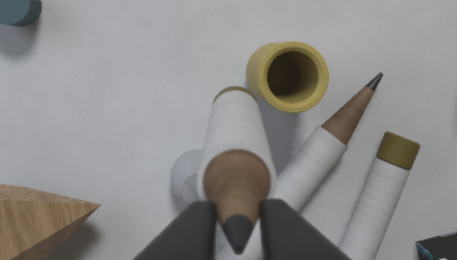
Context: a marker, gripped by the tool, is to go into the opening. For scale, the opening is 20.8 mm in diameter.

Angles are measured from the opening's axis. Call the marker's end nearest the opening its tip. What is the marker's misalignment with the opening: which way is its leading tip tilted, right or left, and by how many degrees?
Right, 4 degrees

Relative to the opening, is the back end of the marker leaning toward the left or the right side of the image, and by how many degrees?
Toward the left side, 4 degrees

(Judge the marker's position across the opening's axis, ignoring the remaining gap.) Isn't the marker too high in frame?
No

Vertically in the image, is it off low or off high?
Low

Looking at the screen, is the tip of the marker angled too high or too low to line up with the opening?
Too high

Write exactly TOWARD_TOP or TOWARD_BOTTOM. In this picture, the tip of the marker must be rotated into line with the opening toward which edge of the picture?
TOWARD_BOTTOM

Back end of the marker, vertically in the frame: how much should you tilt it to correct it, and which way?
4°, up

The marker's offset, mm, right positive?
-23.2 mm

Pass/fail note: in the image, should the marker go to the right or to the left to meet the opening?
To the right
